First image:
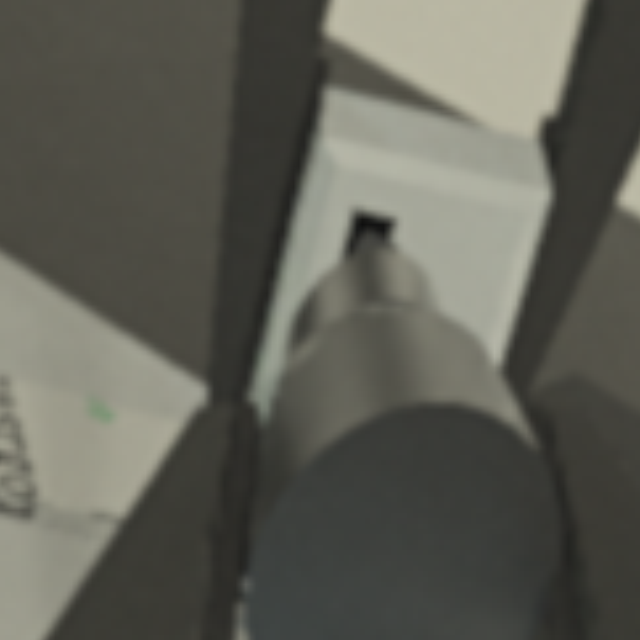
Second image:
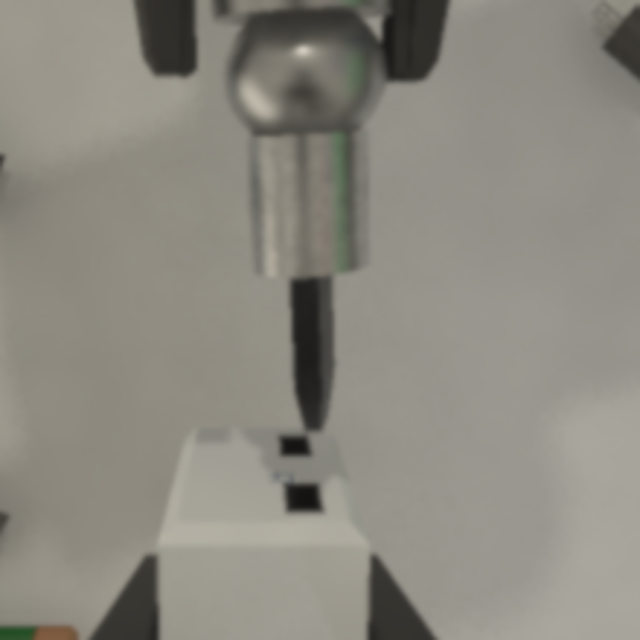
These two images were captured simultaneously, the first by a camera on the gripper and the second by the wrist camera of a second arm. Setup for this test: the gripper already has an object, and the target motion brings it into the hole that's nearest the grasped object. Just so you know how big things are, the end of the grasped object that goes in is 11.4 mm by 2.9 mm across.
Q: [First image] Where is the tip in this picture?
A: (350, 279)
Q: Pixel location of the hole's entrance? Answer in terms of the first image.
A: (358, 277)
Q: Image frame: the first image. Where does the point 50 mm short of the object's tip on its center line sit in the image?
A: (391, 515)
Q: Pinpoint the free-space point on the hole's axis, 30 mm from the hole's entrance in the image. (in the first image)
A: (355, 407)
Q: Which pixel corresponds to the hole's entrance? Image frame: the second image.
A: (302, 497)
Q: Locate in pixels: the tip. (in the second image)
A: (316, 424)
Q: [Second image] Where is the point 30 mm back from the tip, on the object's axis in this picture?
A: (306, 118)
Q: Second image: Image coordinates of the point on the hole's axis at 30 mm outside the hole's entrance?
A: (306, 210)
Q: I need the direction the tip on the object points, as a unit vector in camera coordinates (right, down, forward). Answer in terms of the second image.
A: [0.05, 0.94, 0.35]
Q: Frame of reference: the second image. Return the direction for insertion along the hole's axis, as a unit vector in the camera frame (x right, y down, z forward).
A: [0.00, 0.95, 0.31]
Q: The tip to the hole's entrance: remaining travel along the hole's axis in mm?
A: 9 mm
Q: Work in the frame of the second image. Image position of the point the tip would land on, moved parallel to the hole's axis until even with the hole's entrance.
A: (315, 504)
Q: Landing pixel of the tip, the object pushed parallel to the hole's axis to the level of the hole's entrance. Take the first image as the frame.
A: (351, 247)
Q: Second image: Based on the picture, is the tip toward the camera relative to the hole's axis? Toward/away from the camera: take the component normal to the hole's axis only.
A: yes
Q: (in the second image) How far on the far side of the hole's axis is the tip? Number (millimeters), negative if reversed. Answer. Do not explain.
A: -3
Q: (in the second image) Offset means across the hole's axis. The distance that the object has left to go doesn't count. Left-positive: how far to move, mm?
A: 1 mm
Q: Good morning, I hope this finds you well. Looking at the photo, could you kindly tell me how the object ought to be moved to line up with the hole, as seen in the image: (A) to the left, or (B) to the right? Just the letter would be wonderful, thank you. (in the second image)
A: A
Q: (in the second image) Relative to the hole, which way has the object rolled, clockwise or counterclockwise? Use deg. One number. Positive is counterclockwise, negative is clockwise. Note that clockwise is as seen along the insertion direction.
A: -10
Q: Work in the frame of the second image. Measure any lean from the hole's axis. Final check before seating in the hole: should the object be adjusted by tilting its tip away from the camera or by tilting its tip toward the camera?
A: It should be adjusted by tilting its tip 3° toward the camera.
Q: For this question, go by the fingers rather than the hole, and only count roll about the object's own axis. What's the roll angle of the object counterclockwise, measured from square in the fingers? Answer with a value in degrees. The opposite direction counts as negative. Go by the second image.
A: -24
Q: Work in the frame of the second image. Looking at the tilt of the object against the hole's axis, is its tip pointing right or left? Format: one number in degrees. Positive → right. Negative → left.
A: 3
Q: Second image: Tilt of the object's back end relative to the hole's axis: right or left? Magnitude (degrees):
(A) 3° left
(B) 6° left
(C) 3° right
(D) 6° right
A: A
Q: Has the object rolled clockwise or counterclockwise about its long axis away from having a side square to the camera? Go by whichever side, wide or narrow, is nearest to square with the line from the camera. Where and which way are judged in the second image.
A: clockwise
